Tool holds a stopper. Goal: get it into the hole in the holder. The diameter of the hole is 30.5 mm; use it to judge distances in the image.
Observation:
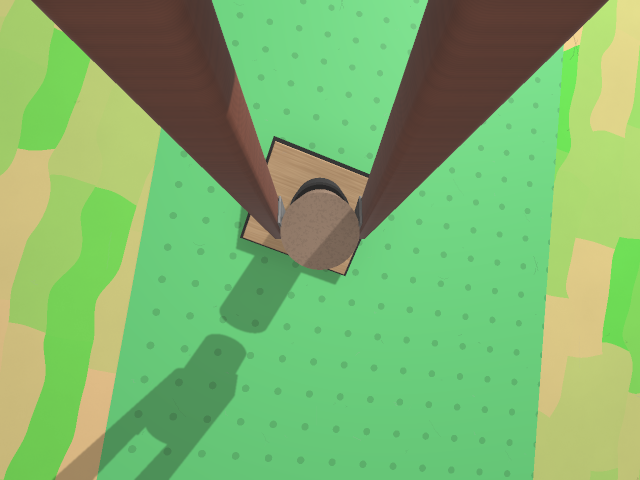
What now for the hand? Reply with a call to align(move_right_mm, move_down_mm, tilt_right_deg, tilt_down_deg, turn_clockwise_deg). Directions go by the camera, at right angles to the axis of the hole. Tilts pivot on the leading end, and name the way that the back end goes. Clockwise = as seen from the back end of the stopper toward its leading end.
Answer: align(-0.2, -0.1, 0, 0, 0)

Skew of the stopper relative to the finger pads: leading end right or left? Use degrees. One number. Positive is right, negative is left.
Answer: 0
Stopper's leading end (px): (320, 217)
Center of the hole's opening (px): (319, 212)
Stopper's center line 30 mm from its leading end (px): (320, 229)
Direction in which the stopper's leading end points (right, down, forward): [0.00, -0.24, 0.97]
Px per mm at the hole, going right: 1.8
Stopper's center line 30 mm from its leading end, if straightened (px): (320, 230)
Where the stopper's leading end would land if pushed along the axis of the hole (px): (320, 213)
